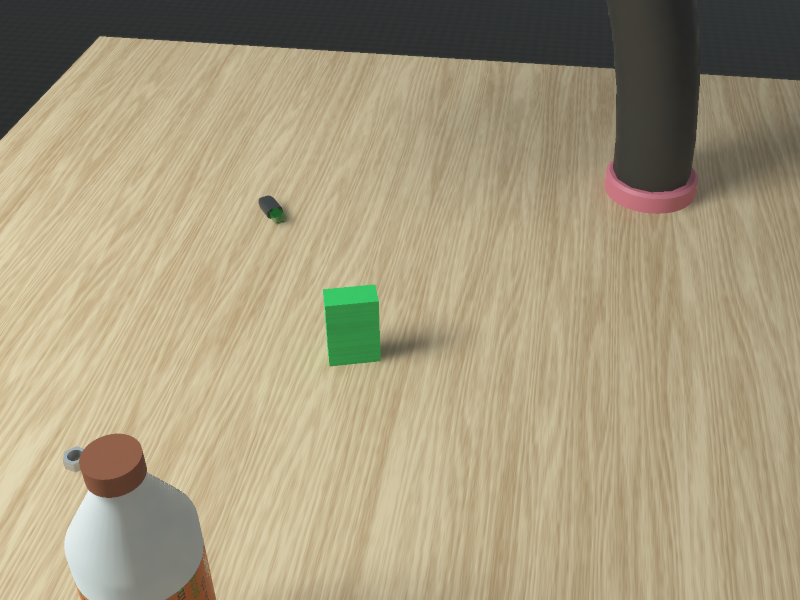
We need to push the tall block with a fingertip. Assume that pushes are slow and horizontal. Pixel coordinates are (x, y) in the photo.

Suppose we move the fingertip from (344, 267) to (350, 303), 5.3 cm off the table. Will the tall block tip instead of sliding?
Yes.
